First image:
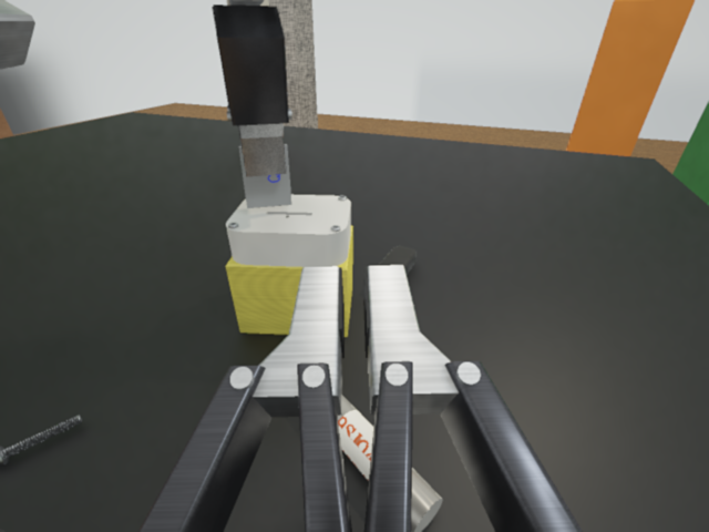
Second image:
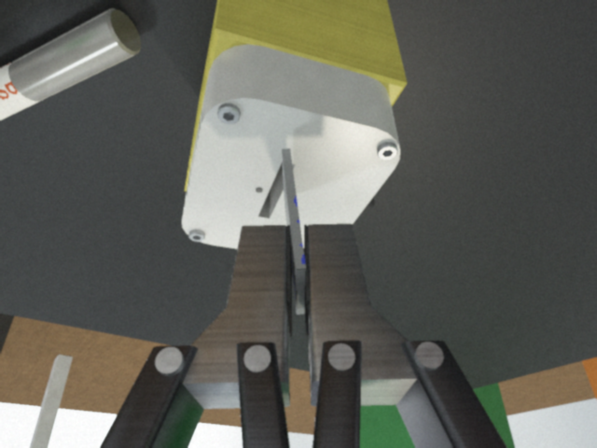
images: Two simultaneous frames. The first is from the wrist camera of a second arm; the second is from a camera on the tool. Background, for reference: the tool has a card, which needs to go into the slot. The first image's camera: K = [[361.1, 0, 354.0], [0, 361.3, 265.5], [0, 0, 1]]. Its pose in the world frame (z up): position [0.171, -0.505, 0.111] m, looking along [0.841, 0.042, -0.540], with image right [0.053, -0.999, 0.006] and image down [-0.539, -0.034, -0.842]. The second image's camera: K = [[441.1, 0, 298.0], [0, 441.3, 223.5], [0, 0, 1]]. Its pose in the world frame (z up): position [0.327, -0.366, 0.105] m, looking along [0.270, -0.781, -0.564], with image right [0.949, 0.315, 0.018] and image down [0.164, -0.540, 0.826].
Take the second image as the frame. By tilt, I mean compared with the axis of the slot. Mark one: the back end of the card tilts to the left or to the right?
right
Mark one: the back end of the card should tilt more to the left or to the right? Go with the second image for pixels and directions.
left
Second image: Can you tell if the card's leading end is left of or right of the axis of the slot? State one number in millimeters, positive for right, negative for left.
3.2
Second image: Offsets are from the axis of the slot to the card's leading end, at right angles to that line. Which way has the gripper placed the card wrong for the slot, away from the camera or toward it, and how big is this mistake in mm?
Toward the camera, 10.1 mm.
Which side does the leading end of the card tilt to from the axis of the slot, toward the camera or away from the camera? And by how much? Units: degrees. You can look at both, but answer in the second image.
Toward, 1°
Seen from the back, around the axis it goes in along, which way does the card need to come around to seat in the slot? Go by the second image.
Clockwise
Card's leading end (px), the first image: [269, 206]
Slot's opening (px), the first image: [289, 213]
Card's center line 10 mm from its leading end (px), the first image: [267, 188]
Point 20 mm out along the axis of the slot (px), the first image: [285, 178]
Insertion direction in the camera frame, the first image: [-0.01, 0.84, 0.54]
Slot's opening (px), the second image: [275, 192]
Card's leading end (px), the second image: [287, 180]
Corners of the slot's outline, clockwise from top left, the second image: [281, 161], [295, 164], [269, 218], [257, 216]
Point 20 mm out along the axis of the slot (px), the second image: [274, 254]
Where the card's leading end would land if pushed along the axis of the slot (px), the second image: [287, 168]
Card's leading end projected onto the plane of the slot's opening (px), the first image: [270, 212]
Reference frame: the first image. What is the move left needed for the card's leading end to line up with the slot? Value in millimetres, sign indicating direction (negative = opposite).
-10.1
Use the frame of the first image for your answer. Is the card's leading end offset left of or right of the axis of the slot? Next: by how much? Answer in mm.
Left, 10.1 mm
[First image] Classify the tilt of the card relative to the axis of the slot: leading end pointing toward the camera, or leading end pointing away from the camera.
Toward
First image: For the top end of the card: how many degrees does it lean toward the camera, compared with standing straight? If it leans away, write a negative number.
-5°
